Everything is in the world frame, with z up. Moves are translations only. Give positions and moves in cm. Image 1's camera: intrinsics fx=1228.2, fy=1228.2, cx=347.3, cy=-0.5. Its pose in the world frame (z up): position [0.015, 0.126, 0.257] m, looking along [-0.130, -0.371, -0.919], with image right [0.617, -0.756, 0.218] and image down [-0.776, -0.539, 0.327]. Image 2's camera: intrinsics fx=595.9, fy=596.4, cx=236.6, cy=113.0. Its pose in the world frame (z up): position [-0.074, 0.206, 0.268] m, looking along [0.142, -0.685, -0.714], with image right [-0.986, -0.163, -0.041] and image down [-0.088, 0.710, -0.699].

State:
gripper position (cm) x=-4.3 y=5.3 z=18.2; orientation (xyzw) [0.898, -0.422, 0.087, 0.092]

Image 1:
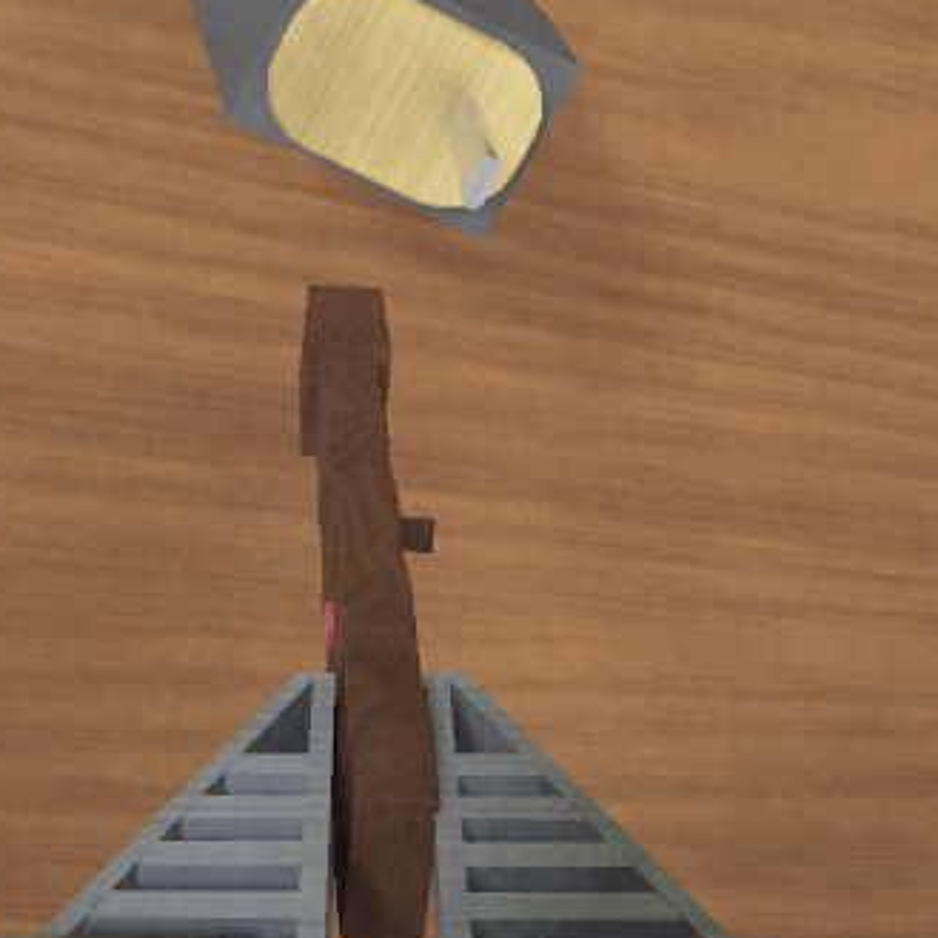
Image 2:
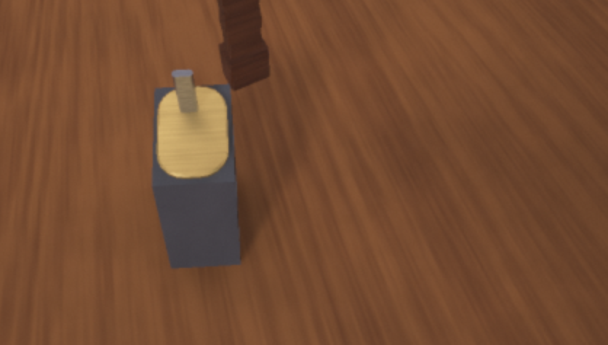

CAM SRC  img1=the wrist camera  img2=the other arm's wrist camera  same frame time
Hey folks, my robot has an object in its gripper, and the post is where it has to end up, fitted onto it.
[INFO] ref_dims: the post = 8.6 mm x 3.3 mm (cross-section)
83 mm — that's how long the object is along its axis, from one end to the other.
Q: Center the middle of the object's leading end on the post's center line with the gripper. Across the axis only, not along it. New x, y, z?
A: x=-1.6 y=4.9 z=18.4
